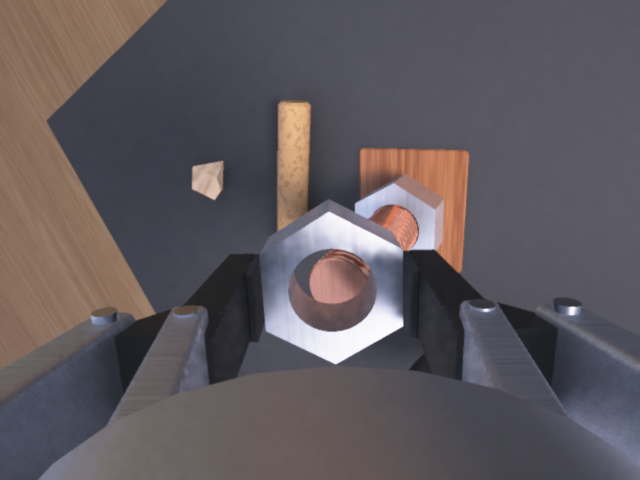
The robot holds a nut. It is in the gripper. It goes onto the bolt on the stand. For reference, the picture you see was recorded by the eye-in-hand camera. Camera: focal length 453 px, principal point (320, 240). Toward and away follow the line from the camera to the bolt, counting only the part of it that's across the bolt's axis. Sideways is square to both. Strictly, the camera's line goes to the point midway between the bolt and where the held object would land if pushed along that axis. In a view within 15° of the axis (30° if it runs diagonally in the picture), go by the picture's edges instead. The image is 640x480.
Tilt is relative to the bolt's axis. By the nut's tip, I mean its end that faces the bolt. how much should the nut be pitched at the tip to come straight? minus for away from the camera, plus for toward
+20.8°

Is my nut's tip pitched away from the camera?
Yes.

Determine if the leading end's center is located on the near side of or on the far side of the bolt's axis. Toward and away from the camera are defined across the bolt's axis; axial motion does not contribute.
Near side

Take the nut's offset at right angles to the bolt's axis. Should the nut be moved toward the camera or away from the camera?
away from the camera

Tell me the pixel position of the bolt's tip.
(337, 289)

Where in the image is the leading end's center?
(331, 267)

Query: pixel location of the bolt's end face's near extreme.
(356, 270)

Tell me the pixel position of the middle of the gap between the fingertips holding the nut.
(332, 283)

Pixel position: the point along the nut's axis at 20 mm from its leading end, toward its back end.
(332, 290)

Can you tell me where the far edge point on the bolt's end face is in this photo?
(320, 306)

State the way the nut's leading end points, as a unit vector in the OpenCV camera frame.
[0.02, -0.25, 0.97]

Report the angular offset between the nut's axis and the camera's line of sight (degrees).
18.3 degrees

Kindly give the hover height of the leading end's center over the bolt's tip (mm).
9.9 mm

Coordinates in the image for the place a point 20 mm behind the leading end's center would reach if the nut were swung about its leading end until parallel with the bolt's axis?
(303, 295)

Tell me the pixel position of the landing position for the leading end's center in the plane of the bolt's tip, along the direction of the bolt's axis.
(343, 256)
